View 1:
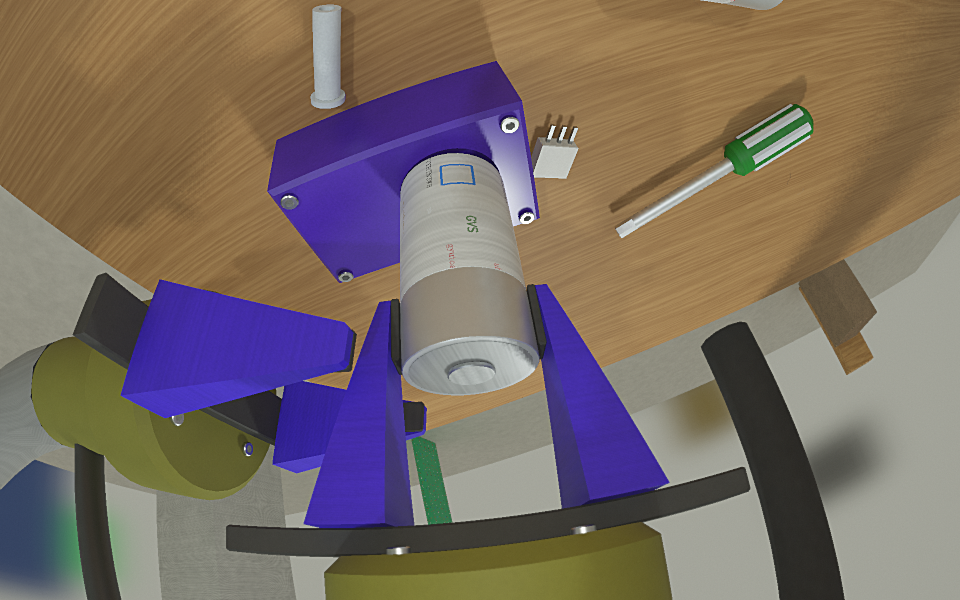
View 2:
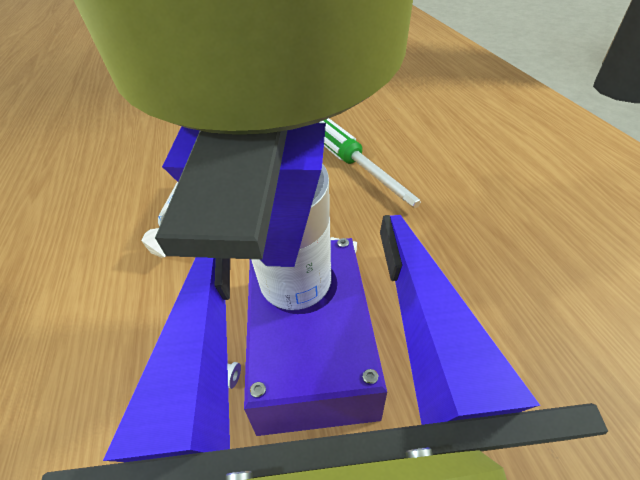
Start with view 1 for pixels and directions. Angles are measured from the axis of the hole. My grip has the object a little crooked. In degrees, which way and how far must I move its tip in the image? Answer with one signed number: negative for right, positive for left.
7°
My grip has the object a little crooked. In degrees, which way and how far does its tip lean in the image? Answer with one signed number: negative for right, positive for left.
-7°
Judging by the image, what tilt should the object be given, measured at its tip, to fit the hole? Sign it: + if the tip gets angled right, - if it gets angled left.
-7°
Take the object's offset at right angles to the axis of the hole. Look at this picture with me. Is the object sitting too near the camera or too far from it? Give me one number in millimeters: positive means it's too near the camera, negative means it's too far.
+3 mm
